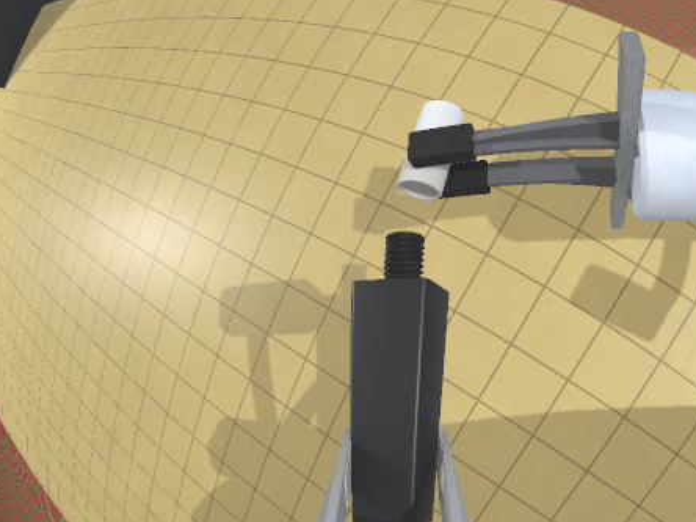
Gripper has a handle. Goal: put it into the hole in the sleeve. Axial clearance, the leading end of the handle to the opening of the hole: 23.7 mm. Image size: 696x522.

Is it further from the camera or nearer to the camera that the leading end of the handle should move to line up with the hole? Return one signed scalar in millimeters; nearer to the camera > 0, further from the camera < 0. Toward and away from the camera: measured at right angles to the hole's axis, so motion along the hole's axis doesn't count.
-5.5
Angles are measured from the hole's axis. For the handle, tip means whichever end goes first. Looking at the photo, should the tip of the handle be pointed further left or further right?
It should be pointed further right.
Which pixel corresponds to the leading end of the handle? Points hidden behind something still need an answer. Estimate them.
(405, 236)
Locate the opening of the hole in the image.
(418, 190)
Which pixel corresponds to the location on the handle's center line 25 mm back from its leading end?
(401, 297)
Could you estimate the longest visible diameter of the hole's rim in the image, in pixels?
40
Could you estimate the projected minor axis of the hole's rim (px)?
16
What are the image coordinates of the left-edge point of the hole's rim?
(399, 185)
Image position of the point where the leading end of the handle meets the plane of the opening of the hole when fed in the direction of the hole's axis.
(420, 185)
